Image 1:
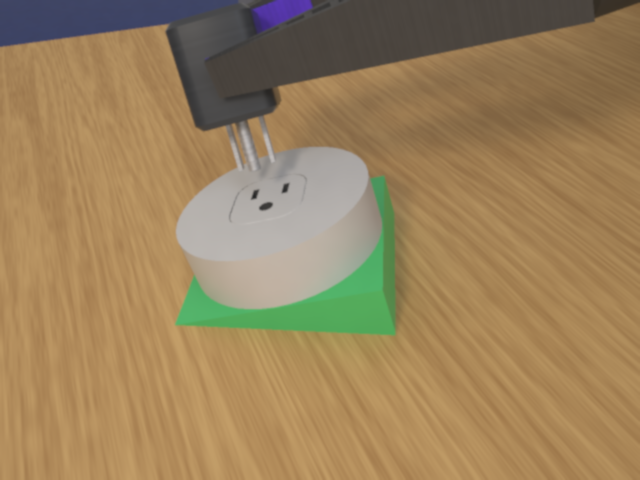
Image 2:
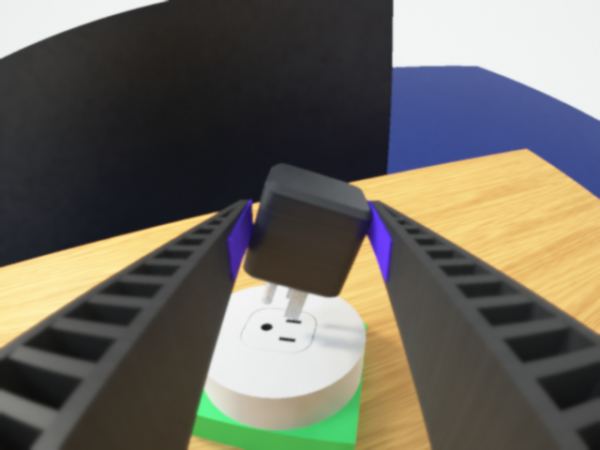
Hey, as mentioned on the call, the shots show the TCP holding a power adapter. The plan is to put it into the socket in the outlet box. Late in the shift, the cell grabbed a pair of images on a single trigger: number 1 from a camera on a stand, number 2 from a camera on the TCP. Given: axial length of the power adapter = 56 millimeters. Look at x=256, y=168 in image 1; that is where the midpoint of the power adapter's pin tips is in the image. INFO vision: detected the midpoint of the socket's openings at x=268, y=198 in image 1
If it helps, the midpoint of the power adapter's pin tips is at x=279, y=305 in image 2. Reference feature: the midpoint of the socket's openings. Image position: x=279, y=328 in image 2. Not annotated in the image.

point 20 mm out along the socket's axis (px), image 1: x=250, y=153
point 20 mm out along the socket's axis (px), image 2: x=276, y=292
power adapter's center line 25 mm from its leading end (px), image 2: x=296, y=257
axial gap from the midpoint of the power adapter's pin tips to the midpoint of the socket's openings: 13.1 mm
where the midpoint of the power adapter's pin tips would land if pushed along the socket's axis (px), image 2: x=281, y=328
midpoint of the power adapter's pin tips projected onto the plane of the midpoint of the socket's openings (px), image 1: x=268, y=197

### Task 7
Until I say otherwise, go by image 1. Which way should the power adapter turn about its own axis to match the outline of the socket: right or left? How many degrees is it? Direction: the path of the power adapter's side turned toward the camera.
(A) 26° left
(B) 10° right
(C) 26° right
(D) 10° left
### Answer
D

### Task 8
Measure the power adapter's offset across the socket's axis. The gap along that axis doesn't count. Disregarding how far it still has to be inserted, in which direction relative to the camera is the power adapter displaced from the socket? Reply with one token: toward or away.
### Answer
away

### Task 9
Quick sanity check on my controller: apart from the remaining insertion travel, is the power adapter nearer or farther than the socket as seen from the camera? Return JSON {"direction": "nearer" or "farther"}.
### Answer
{"direction": "farther"}

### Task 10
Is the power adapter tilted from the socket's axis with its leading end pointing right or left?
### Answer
left

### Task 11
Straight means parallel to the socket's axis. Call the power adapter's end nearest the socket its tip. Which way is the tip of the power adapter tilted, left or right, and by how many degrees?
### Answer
Left, 5 degrees

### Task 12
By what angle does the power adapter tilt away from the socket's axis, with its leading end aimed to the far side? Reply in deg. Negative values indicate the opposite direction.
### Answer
-18

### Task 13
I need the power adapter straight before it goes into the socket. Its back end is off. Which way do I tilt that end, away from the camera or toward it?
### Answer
Toward the camera.
